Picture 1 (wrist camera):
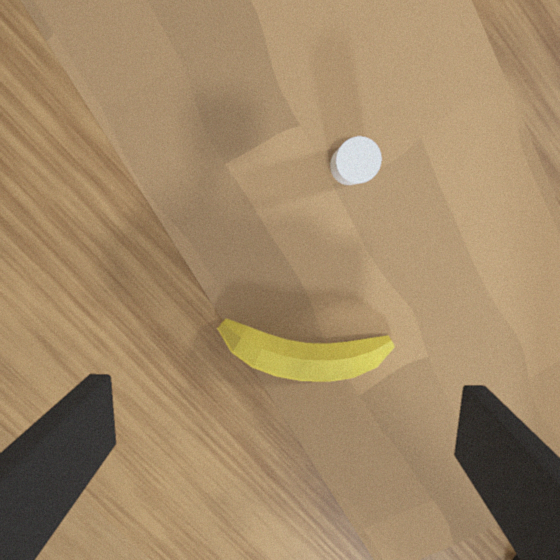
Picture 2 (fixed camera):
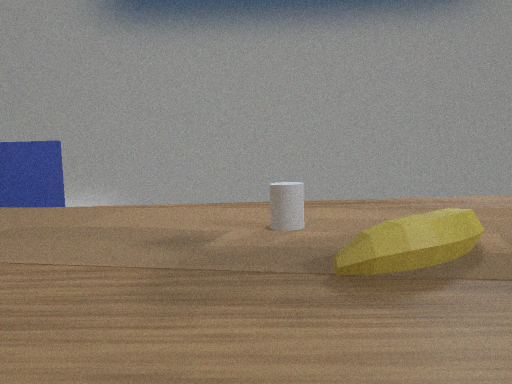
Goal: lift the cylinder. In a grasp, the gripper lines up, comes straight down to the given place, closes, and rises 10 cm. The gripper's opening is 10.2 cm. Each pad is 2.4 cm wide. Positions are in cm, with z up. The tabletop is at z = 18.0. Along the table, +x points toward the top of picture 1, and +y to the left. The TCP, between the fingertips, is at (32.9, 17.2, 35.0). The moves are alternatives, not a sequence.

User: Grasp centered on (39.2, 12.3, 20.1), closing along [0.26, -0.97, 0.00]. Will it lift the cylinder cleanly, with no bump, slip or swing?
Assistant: No.

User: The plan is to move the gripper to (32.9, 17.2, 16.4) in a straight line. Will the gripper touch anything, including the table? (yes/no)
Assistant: yes

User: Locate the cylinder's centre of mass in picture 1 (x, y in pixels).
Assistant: (354, 162)

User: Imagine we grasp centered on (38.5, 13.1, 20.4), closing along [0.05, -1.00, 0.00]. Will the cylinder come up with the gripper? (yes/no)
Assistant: no

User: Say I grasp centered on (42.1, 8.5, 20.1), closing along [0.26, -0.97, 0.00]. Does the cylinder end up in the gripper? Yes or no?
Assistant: No
